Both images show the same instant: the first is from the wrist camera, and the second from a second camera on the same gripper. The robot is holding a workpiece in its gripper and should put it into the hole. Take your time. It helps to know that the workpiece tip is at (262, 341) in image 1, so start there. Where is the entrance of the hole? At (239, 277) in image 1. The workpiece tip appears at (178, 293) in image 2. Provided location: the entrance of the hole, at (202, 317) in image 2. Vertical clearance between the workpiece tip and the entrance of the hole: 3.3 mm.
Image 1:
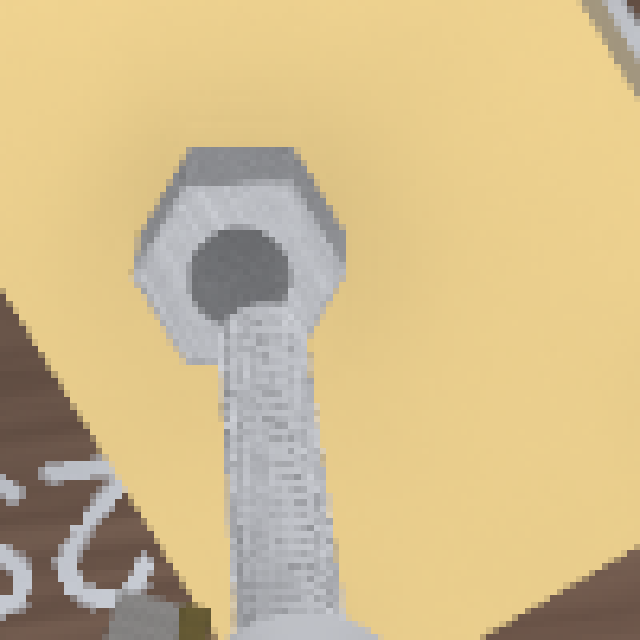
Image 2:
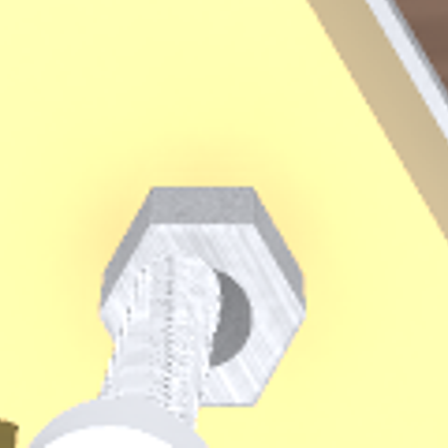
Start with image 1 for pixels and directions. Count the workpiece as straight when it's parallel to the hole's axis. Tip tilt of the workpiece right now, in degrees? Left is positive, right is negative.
+4°

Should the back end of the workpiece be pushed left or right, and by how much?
Left, 4°

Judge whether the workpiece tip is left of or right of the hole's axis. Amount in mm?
Right, 1.7 mm

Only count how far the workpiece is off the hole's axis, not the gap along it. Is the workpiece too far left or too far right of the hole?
right

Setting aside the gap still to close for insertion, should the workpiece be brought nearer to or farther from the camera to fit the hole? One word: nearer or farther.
nearer

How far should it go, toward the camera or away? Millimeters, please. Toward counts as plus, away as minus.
+2.9 mm

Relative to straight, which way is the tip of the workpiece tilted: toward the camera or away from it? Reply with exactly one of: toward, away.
toward
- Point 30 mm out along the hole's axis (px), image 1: (224, 499)
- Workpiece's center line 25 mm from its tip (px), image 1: (285, 577)
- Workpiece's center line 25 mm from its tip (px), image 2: (141, 431)
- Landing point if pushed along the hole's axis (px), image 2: (179, 273)
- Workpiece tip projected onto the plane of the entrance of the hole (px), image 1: (262, 320)
